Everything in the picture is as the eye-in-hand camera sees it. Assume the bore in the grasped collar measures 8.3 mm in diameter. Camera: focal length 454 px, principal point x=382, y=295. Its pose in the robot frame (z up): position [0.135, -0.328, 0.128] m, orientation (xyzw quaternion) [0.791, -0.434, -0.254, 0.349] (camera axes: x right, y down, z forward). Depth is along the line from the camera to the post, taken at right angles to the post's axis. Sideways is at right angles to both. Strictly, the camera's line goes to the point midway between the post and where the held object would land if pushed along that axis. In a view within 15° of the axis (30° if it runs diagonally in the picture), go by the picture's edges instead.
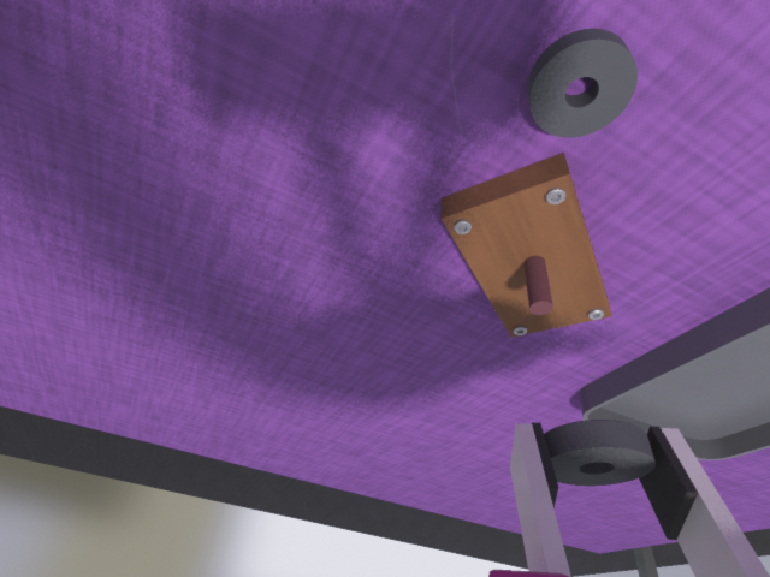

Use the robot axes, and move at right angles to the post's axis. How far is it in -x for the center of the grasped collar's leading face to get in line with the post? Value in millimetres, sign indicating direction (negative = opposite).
6
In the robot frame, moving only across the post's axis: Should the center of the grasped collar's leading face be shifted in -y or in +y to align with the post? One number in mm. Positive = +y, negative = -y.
3
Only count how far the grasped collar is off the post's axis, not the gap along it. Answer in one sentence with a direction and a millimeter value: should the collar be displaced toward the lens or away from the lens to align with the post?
It should be displaced 2 mm away from the lens.
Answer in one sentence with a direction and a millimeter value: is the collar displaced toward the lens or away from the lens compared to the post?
It is displaced 2 mm toward the lens.
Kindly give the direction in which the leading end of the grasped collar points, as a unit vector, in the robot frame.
[-0.03, 0.01, -1.00]
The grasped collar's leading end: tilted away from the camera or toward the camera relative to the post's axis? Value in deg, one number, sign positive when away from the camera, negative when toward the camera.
0.6
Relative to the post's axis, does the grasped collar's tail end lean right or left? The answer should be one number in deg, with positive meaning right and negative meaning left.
1.9
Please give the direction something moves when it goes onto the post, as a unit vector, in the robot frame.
[0.00, 0.00, -1.00]
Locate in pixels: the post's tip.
x=541, y=308
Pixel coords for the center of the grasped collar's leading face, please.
x=590, y=441
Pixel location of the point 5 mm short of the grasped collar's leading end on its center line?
x=594, y=460
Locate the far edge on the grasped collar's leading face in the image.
x=592, y=460
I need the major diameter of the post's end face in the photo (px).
24
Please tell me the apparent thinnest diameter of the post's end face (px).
14
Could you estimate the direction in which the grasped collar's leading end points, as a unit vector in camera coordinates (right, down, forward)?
[0.07, -0.76, 0.65]
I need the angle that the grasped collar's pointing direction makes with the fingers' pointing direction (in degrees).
19.5
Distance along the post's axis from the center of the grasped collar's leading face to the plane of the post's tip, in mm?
46 mm
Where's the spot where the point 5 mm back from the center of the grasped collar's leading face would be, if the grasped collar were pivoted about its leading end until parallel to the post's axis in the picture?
x=594, y=460
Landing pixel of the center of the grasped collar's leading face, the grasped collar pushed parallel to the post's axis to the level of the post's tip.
x=562, y=301
